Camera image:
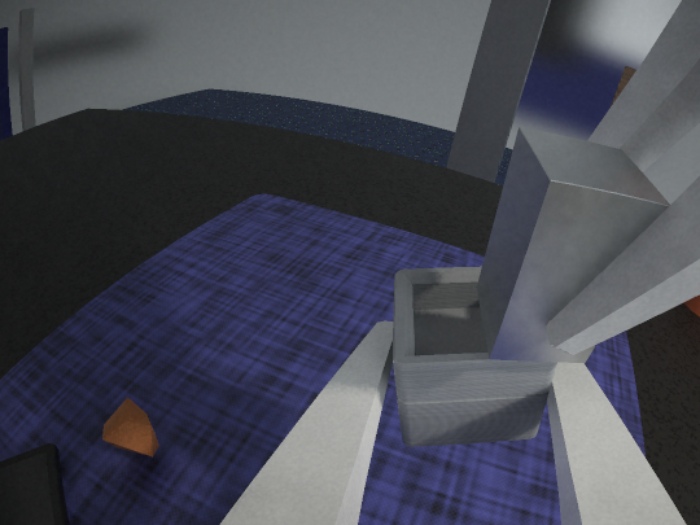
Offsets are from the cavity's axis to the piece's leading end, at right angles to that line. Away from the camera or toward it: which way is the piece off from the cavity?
toward
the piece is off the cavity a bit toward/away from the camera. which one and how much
toward, 6 mm
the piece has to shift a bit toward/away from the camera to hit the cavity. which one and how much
away, 6 mm
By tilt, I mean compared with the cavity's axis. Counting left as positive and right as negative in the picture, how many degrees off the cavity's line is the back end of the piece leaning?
-9°
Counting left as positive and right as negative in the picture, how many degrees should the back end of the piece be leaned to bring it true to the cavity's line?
9°
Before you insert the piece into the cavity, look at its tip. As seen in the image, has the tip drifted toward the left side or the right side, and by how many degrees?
The left side, 9 degrees
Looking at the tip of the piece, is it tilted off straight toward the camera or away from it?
Away
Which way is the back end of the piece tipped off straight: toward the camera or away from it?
The back end is tipped toward the camera.
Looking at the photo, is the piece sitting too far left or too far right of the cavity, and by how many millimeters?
Too far right, 13 mm
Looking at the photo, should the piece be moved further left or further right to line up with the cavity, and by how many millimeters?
Further left, 13 mm
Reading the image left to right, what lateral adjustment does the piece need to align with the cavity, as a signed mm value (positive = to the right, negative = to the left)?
-13 mm
